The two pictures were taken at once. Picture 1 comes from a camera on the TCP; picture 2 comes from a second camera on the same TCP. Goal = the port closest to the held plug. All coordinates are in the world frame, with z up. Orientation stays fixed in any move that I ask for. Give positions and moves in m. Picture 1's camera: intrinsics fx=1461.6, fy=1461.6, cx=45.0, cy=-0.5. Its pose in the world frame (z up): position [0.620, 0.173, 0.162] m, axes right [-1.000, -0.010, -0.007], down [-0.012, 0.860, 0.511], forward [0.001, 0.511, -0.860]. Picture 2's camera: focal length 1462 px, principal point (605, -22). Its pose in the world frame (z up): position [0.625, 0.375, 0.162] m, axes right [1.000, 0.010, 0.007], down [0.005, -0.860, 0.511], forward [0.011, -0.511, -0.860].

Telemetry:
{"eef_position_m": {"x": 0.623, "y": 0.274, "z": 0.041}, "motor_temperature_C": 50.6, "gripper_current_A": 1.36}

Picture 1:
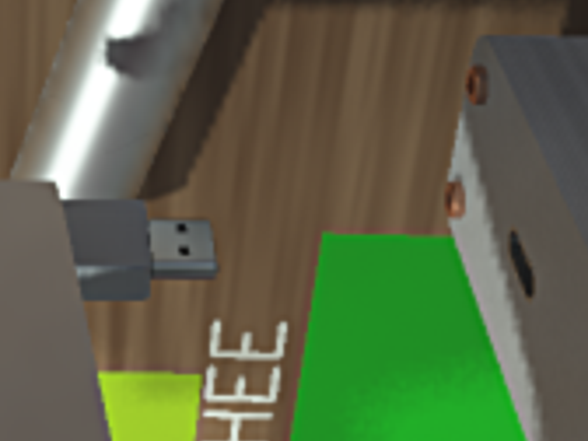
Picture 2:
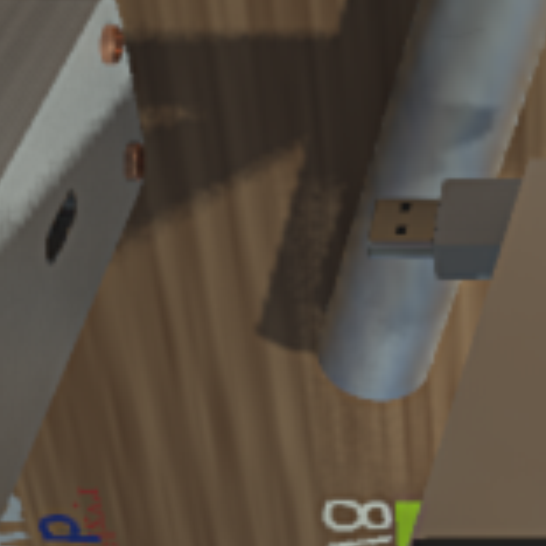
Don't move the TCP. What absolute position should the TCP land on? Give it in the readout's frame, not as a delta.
{"x": 0.623, "y": 0.274, "z": 0.041}
